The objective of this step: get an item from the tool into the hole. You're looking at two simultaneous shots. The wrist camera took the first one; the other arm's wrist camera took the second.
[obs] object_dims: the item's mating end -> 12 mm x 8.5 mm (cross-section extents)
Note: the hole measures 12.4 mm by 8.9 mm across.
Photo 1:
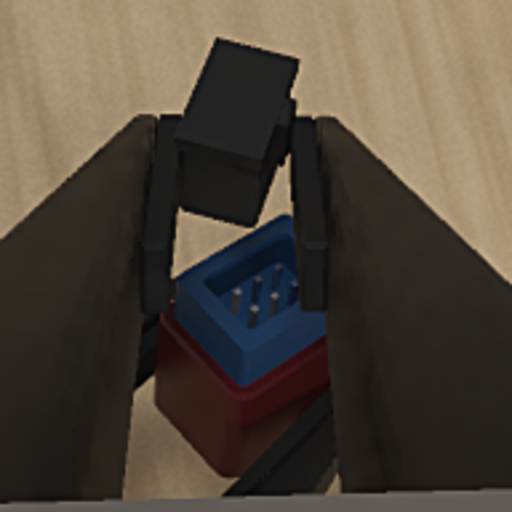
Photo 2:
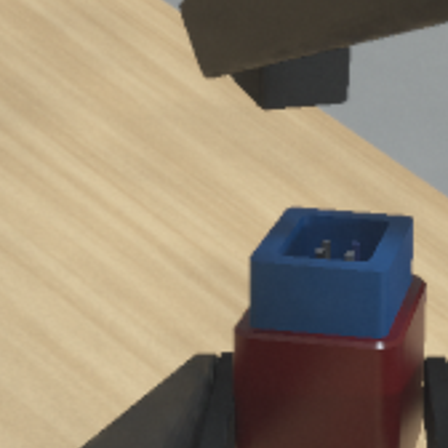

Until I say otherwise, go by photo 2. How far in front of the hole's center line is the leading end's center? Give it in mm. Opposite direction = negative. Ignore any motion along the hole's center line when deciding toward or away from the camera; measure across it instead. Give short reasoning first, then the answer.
Photo 2: leading end at [282, 84], hole at [335, 237]
Photo 1: leading end at [233, 176], hole at [267, 279]
Let g be the gap along the axis, d the offset away from photo 2's camera, and s the offset to the right in photo 2
s ≈ -5.0 mm
In photo 2 it looks 14.0 mm out along the axis: 0.94 g + 0.33 d + 0.01 s = 14.0
In photo 1 it looks -5.4 mm across the axis (right is positive): 0.51 d + 0.86 s = -5.4
Solving: g = 15.7 mm, d = -2.2 mm
Answer: 2.2

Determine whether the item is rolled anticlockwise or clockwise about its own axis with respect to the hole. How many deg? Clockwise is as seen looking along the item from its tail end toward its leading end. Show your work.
Across its leading end, its midline runs from [237, 87] to [325, 80]
Matched to the hole, that would run from [236, 77] to [327, 90]
So it's rolled about 34° anticlockwise
Answer: 34° anticlockwise

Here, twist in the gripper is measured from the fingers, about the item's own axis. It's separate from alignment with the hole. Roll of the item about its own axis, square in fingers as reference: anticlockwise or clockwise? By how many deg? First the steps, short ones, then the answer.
Across its leading end, its midline runs from [237, 87] to [325, 80]
Square in the fingers, that would run from [244, 92] to [318, 76]
So it's rolled about 17° clockwise
Answer: 17° clockwise

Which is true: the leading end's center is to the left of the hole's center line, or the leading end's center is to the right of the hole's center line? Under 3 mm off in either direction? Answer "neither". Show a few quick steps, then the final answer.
Leading end at [282, 84], hole at [335, 237]
Gap along the axis ≈ 15.6 mm
Pushed straight in, it lands at [282, 244]
Its miss has a component of 52.5 px to the left
Scale that way ≈ 10.51 px/mm
Offset = 52.5 / 10.51 = 5.0 mm
Answer: Left

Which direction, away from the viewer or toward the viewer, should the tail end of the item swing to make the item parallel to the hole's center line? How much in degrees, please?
7° away

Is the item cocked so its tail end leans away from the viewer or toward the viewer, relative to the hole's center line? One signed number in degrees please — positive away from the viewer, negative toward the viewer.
-7

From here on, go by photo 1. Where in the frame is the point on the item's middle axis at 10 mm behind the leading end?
[236, 121]

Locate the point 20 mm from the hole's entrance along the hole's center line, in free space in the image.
[286, 161]

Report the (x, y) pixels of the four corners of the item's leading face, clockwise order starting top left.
[212, 124], [287, 143], [255, 231], [176, 211]

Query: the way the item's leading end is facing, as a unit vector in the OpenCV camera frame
[-0.15, 0.64, 0.75]

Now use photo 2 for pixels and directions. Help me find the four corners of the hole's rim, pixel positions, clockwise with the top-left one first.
[303, 214], [391, 221], [368, 262], [274, 255]

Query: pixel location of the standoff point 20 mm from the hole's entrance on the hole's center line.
[337, 33]

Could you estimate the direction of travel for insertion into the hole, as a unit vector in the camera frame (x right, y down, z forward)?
[-0.06, 0.94, 0.35]

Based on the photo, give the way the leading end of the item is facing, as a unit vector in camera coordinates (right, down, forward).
[-0.11, 0.88, 0.45]

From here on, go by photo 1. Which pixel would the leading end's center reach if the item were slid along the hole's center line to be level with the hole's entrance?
[221, 267]
